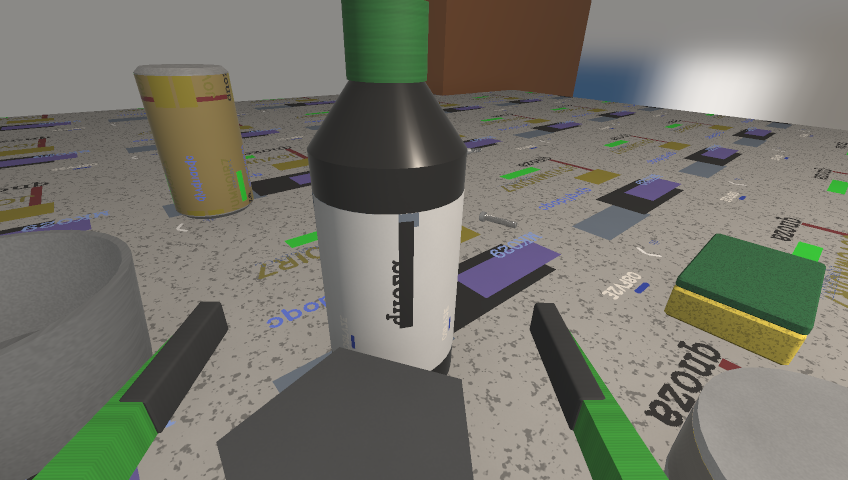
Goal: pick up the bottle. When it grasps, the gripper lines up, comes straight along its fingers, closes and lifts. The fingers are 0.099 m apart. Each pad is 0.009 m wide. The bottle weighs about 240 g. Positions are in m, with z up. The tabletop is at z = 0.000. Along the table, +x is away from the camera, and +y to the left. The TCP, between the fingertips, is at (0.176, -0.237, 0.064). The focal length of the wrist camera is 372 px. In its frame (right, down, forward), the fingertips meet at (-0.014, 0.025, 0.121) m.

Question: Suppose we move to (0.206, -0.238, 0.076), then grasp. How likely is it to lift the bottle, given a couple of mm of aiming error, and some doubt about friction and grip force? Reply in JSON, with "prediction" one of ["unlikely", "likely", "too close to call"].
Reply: {"prediction": "too close to call"}

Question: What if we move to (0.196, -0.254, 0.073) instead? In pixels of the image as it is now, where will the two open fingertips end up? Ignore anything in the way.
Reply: (292, 259) and (566, 261)

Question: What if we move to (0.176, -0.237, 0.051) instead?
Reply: (234, 345) and (526, 345)
